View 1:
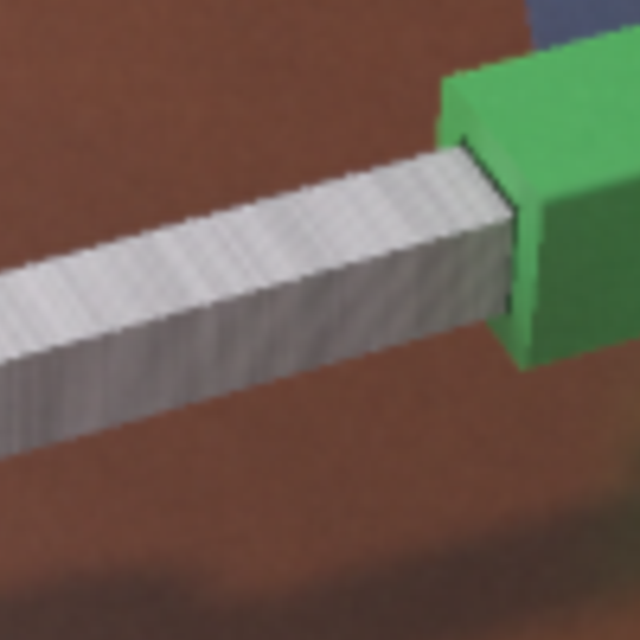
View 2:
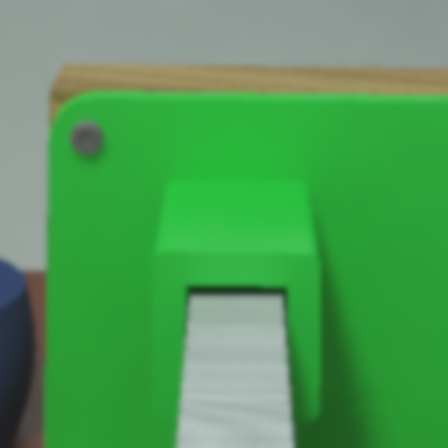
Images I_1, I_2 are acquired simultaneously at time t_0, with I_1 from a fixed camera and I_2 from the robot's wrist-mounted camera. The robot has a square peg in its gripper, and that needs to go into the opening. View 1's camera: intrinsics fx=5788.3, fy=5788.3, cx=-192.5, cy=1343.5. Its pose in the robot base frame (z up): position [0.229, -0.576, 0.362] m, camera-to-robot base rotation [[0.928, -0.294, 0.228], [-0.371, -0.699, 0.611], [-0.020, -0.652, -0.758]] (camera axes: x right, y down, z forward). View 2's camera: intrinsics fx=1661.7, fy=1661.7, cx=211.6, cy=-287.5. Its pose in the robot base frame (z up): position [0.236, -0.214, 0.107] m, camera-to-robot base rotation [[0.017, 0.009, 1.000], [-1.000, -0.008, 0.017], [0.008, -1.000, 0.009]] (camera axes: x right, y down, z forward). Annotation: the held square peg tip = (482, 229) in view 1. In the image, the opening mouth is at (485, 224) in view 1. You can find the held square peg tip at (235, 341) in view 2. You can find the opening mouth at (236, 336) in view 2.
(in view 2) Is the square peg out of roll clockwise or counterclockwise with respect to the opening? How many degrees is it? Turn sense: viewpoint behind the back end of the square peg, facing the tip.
0.0°
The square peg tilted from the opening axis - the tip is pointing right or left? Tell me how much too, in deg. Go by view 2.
0.0°
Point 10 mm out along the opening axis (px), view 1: (383, 252)
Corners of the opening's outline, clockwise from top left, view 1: (459, 131), (520, 209), (510, 317), (451, 239)
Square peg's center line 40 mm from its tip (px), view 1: (70, 346)
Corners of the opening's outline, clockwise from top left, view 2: (185, 284), (287, 286), (286, 388), (184, 386)
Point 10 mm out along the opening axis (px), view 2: (235, 369)
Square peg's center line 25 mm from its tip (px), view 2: (235, 433)
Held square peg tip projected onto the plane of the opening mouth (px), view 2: (235, 341)
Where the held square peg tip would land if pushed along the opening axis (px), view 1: (484, 229)
